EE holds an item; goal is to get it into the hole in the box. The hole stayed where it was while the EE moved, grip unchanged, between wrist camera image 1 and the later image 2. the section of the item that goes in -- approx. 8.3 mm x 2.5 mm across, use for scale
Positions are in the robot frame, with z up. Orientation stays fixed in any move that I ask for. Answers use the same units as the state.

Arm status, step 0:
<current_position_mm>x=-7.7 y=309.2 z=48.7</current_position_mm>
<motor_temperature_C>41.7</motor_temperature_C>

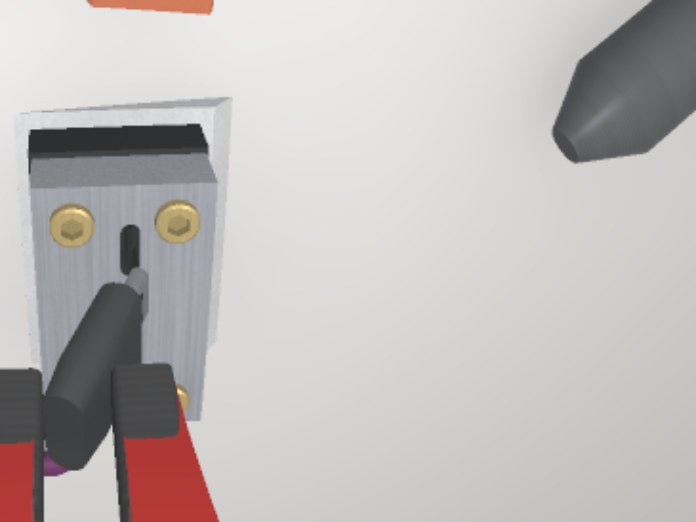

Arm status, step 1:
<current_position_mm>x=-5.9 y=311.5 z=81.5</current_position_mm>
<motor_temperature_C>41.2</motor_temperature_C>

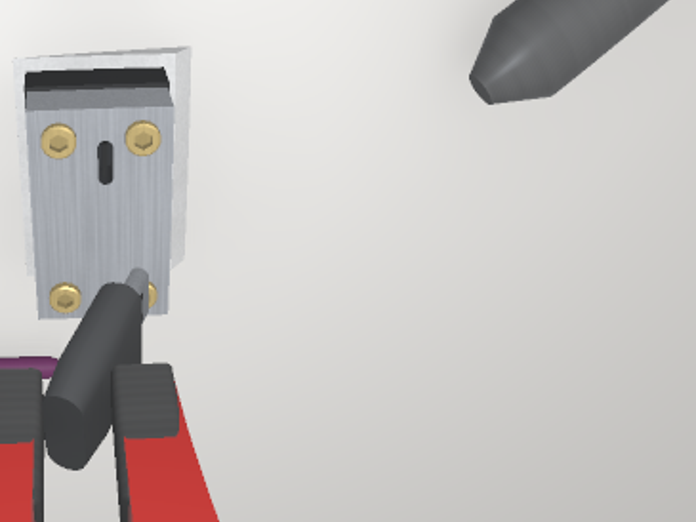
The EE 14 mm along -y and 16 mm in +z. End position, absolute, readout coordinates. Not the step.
x=-5.9 y=297.5 z=97.5
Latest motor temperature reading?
41.2 C
